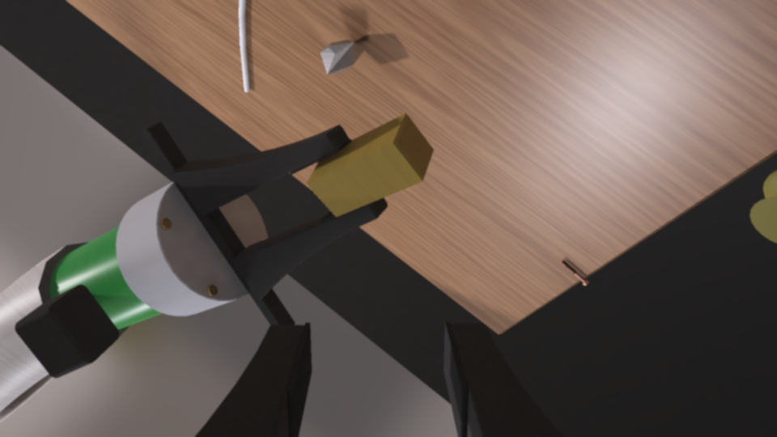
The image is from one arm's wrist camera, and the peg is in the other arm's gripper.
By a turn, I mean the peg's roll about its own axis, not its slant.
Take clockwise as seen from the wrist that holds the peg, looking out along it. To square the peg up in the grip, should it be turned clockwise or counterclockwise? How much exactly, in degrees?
15° counterclockwise
